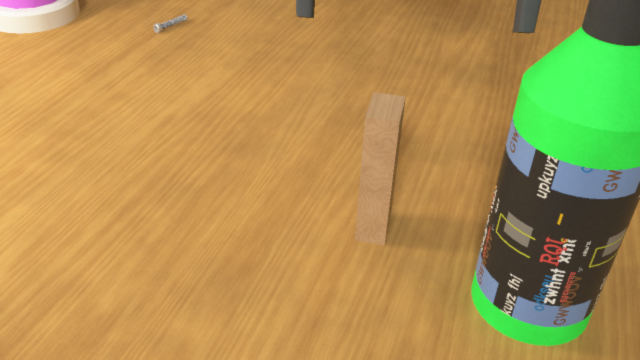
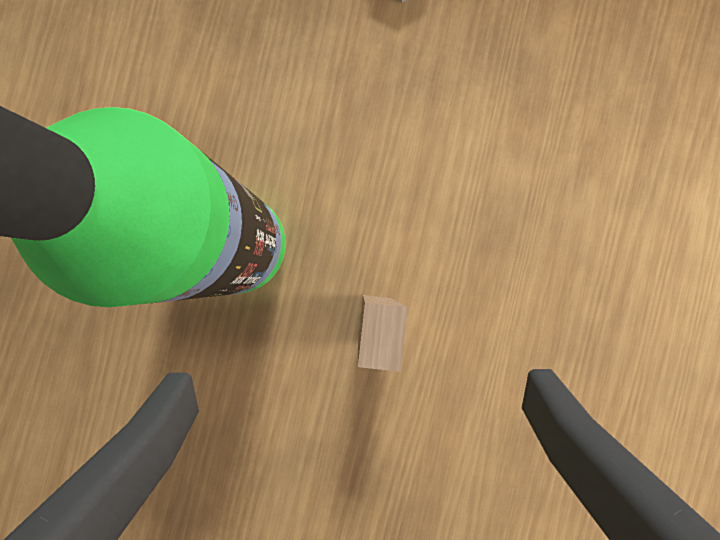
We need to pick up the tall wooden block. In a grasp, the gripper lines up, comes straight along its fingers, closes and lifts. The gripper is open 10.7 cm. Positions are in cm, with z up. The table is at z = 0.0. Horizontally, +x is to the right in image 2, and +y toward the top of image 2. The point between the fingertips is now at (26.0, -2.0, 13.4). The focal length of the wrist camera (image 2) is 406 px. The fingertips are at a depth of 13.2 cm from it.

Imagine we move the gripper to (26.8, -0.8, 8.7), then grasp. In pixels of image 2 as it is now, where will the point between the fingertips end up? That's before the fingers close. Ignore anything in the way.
(378, 336)

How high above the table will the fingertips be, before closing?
8.7 cm

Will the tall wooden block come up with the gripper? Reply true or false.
true
